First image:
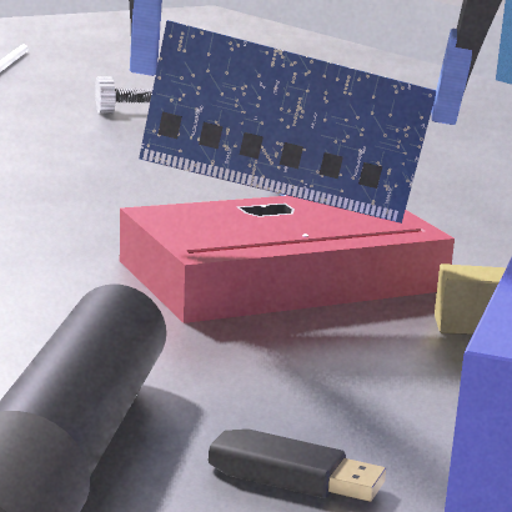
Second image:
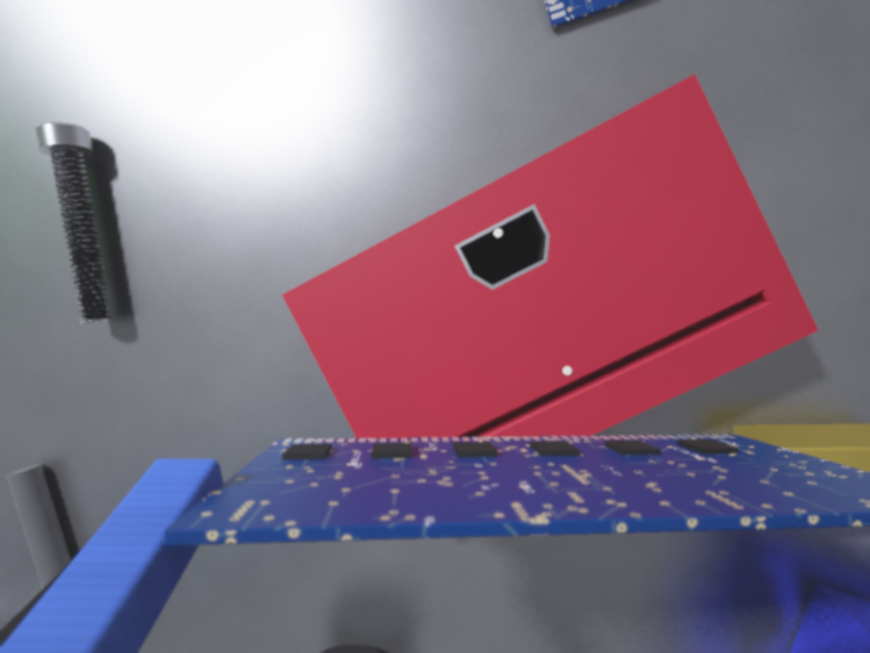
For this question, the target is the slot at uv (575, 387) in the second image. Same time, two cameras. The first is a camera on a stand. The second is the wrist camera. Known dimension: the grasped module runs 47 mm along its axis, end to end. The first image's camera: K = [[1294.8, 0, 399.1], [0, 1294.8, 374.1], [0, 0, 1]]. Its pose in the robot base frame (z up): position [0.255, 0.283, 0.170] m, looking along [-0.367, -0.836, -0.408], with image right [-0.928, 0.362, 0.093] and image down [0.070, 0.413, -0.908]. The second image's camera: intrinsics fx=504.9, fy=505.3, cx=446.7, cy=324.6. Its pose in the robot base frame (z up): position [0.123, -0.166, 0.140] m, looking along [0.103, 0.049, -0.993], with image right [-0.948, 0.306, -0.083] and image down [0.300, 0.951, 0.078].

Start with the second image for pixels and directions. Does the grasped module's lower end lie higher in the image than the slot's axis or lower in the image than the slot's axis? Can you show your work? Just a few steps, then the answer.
Leading end at [516, 440], slot at [575, 387]
Gap along the axis ≈ 19.1 mm
Pushed straight in, it lands at [511, 416]
Its miss has a component of 29.6 px down in the image
Scale that way ≈ 4.16 px/mm
Offset = 29.6 / 4.16 = 7.1 mm
Answer: Lower
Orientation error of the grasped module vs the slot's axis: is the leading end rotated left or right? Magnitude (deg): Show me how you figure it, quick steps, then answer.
Leading end at [516, 440]
30 mm back along its center line: [563, 482]
If it were straight, that would be at [527, 504]
The difference has a component of 36.2 px right
At about 7.14 px/mm, that's 36.2 / 7.14 = 5.1 mm
Its tail end leans asin(5.1 / 30) = 10° that way, so its leading end points left
Answer: Left, 10 degrees
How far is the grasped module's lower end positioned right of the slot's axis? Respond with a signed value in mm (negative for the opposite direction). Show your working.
Leading end at [516, 440], slot at [575, 387]
Gap along the axis ≈ 19.1 mm
Pushed straight in, it lands at [511, 416]
Its miss has a component of 63.4 px left
Scale that way ≈ 4.28 px/mm
Offset = 63.4 / 4.28 = 14.8 mm
Answer: -14.8
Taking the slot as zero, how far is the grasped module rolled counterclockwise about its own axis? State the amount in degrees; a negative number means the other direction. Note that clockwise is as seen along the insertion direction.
-27
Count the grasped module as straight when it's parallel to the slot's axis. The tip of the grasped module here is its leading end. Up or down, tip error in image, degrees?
Down 6°
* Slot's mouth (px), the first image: [311, 240]
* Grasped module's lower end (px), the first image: [272, 191]
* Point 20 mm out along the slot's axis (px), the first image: [315, 186]
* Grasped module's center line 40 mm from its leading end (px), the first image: [298, 77]
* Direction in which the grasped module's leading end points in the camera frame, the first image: [-0.25, 0.92, 0.29]
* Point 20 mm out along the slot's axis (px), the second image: [593, 408]
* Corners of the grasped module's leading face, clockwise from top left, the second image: [291, 438], [724, 434], [724, 441], [291, 447]
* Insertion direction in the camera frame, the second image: [0.08, -0.08, 0.99]
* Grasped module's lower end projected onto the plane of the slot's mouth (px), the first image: [269, 243]
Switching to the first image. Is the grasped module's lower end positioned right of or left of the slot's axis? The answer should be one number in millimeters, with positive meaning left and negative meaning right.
+14.8
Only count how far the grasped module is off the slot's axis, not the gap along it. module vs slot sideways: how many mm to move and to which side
14.8 mm, right
